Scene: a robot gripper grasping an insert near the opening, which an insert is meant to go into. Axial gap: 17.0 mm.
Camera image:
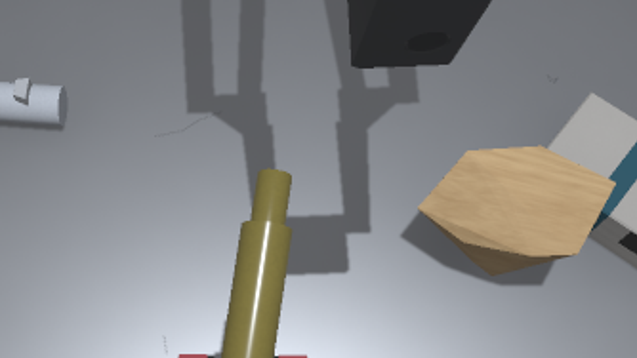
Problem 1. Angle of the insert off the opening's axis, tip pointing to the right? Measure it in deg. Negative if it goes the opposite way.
11
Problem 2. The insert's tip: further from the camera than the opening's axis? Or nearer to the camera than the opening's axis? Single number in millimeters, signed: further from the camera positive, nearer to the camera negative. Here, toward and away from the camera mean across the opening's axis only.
13.0
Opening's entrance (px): [427, 43]
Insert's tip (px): [274, 174]
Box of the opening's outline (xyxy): [406, 32, 448, 52]
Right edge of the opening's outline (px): [448, 40]
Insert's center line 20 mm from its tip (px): [260, 271]
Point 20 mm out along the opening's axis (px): [435, 150]
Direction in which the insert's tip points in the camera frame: [0.15, -0.99, 0.07]
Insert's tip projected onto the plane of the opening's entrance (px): [271, 93]
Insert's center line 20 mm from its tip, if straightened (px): [279, 272]
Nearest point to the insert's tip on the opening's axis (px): [434, 134]
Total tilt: 11°
